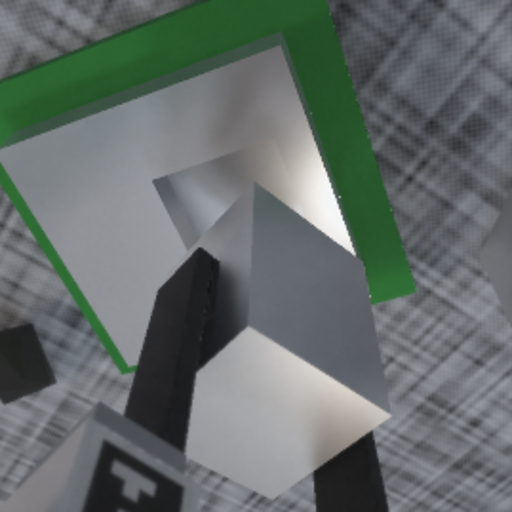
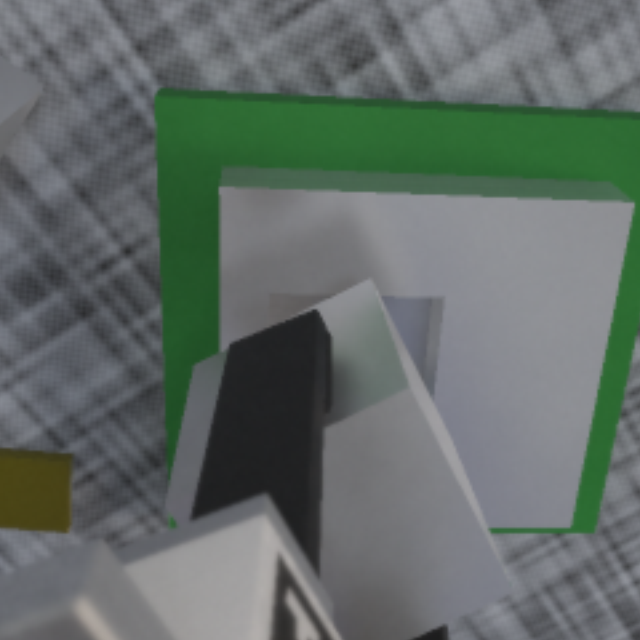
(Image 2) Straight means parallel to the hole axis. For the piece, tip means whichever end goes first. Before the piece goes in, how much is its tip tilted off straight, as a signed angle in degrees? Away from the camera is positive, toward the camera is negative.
+5°
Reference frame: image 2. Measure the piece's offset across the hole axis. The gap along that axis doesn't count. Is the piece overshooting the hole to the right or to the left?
left
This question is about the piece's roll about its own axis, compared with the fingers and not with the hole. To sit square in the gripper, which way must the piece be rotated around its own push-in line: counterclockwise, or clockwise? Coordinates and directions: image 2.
It must be rotated clockwise, by 2 degrees.
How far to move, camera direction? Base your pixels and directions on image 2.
7 mm away from the camera.
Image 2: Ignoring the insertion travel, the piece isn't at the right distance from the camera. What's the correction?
Move it farther from the camera.
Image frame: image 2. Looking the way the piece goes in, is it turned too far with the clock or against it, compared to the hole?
Against it
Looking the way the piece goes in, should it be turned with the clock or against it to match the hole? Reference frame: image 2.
With it
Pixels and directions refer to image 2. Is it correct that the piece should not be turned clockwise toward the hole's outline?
No
